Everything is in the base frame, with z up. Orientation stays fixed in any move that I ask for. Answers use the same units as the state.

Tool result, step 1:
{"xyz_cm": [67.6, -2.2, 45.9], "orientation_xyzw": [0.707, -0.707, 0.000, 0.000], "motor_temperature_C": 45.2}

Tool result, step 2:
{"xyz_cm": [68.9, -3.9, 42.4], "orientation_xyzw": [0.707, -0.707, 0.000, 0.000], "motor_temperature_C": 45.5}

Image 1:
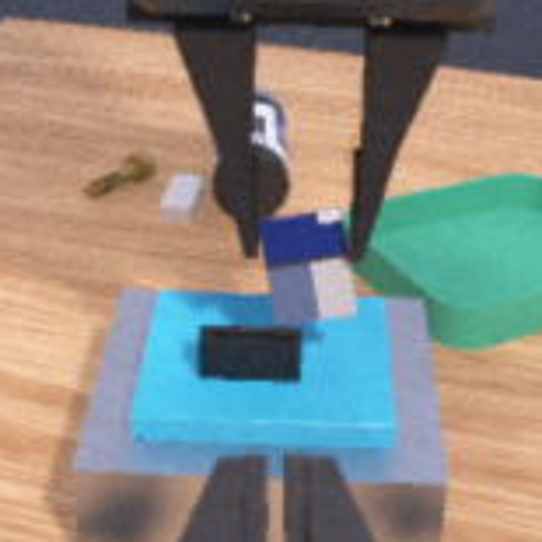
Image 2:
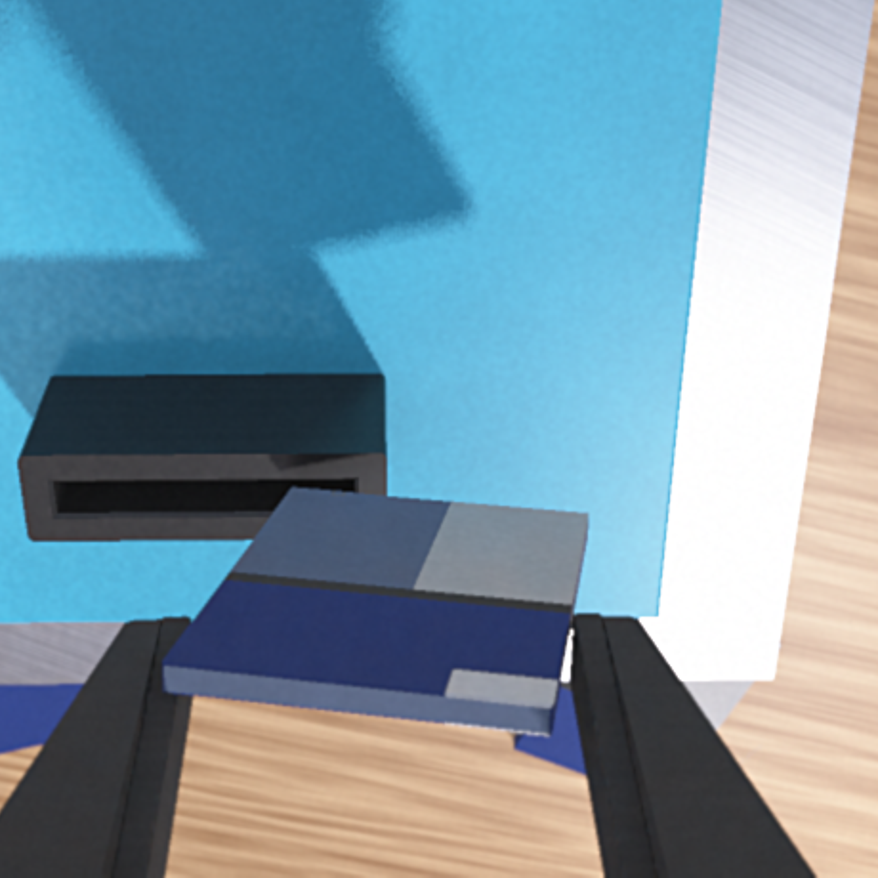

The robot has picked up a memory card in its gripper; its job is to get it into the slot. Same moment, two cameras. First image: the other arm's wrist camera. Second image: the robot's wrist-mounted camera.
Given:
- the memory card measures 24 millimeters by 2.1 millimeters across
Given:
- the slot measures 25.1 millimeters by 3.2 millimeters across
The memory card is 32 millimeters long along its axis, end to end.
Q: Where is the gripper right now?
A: [68.9, -3.9, 42.4]

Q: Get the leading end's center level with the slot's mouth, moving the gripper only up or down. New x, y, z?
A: [68.9, -3.9, 41.9]
